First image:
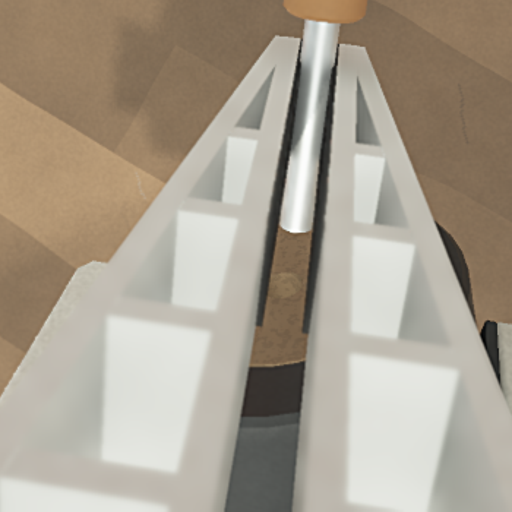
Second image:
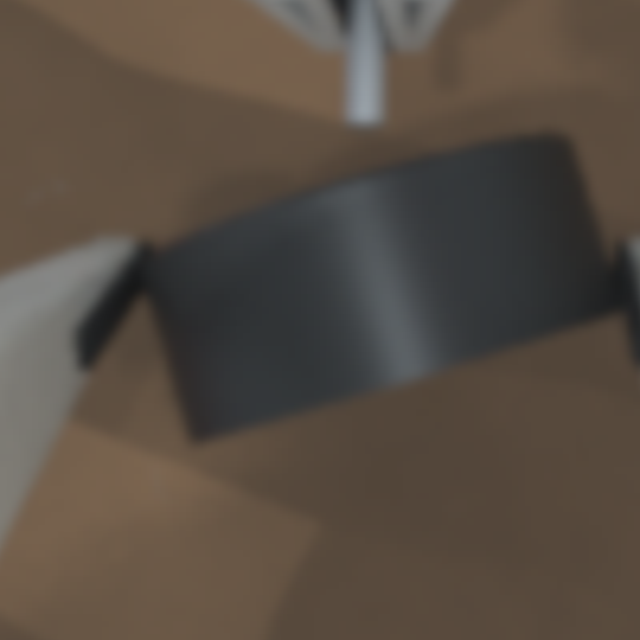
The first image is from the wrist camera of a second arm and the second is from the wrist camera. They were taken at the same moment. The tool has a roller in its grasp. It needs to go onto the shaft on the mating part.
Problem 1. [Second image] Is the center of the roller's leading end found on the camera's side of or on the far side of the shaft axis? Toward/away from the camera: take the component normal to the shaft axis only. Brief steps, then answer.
The second image: leading end at (357, 200), shaft at (365, 125)
The first image: leading end at (282, 285), shaft at (295, 225)
Let g be the gap along the axis, d the offset away from the second image's camera, and s the offset to the right in the second image
s ≈ -0.7 mm
In the second image it looks 8.1 mm out along the axis: 0.97 g + 0.25 d = 8.1
In the first image it looks 8.1 mm out along the axis: 0.89 g - 0.45 d - 0.04 s = 8.1
Solving: g = 8.6 mm, d = -0.9 mm
So: Camera's side

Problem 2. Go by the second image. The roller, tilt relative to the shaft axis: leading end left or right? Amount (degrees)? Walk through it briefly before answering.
Leading end at (357, 200)
10 mm back along its center line: (384, 289)
If it were straight, that would be at (355, 292)
The difference has a component of 28.3 px right
At about 9.39 px/mm, that's 28.3 / 9.39 = 3.0 mm
Its back end leans asin(3.0 / 10) = 17° that way, so its leading end points left
So: Left, 17°

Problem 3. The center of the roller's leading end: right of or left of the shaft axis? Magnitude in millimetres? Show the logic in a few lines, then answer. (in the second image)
Leading end at (357, 200), shaft at (365, 125)
Gap along the axis ≈ 8.6 mm
Pushed straight on, it lands at (358, 123)
Its miss has a component of 6.8 px left
Scale that way ≈ 9.22 px/mm
Offset = 6.8 / 9.22 = 0.7 mm
So: Left, 0.7 mm

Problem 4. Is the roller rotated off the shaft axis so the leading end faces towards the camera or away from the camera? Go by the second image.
Towards
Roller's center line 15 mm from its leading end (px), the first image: (303, 372)
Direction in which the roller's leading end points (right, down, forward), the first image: [-0.21, -0.90, -0.39]
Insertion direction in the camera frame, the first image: [0.10, -0.95, -0.31]
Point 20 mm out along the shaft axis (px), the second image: (362, 306)
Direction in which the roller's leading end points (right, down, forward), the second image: [-0.29, -0.95, 0.08]
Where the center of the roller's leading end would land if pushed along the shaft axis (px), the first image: (290, 227)

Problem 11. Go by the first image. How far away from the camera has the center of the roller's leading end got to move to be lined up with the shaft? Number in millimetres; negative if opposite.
0.9
